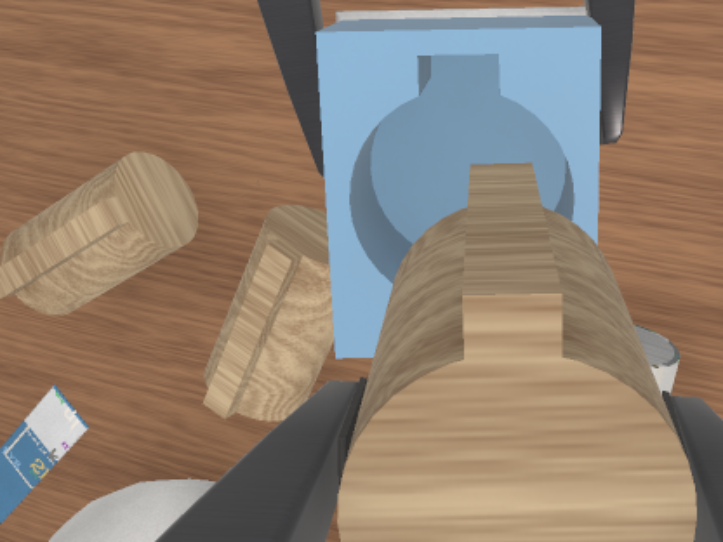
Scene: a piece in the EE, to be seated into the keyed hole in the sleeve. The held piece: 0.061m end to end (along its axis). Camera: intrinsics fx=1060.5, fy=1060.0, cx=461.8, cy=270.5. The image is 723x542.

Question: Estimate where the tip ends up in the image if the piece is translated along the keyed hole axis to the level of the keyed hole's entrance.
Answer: [505, 258]

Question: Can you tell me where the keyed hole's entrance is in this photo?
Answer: [461, 201]

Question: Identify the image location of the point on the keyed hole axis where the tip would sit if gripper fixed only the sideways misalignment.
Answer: [452, 246]

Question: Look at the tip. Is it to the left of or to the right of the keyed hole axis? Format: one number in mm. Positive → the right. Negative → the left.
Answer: +7.8

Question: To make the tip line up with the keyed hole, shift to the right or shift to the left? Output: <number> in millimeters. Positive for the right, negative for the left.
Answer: -7.8

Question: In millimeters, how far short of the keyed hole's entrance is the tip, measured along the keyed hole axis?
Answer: Hard to tell from nearly end-on: probably 19 to 38 mm. A look from the side would help.

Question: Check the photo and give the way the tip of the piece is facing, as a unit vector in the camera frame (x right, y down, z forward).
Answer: [0.02, -0.29, 0.96]

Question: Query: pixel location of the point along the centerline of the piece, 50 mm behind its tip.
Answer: [513, 467]

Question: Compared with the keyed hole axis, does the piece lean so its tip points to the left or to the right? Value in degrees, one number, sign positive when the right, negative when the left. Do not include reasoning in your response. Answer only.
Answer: -1

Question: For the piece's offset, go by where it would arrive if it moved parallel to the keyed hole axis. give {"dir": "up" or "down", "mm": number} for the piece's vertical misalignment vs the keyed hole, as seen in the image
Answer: {"dir": "down", "mm": 10.3}

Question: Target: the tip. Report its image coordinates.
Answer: [504, 312]

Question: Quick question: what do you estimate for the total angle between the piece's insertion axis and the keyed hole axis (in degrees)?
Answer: 1°
